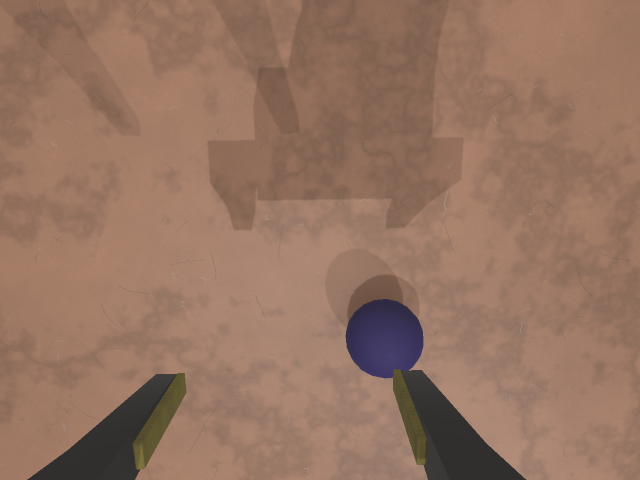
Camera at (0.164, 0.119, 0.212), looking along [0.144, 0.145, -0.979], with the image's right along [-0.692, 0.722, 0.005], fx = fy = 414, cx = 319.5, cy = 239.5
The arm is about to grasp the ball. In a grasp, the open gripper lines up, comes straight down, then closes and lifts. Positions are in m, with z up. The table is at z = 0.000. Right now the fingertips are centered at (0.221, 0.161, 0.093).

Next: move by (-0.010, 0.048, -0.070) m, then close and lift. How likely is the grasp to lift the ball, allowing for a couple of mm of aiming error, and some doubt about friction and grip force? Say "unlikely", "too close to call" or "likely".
likely

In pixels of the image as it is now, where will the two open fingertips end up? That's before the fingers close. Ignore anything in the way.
(319, 352) and (450, 350)

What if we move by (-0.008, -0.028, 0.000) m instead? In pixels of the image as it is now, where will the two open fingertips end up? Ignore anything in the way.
(131, 306) and (347, 303)

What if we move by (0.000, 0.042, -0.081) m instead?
(296, 348) and (421, 346)
